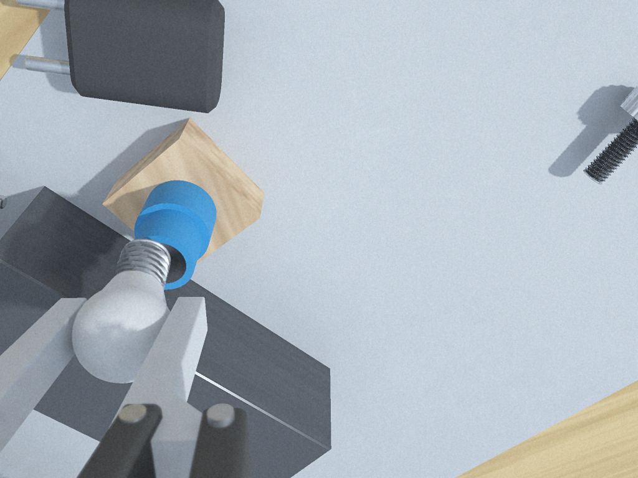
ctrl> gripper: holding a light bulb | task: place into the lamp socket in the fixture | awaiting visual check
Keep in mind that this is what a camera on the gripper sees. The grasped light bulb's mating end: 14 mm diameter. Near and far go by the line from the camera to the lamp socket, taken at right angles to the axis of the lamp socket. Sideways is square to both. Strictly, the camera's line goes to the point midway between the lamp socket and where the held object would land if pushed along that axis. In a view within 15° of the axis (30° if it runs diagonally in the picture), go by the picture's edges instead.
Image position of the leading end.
(146, 256)

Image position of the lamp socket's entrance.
(161, 263)

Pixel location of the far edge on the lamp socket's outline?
(153, 281)

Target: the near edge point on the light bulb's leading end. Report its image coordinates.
(153, 239)

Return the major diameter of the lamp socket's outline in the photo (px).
52 px

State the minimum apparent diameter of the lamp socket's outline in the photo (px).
39 px

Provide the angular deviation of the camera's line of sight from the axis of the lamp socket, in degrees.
39°

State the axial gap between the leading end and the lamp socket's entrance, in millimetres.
3.5 mm

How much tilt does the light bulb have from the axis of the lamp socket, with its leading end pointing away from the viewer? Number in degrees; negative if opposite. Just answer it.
-4

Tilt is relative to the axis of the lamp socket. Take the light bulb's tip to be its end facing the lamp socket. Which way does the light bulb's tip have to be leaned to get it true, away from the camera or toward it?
Away

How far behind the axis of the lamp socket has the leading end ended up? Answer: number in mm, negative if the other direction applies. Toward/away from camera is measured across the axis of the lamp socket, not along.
-3.5

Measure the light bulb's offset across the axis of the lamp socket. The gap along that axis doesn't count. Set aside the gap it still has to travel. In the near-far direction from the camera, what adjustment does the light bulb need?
Move it farther from the camera.

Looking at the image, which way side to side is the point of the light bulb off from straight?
Left
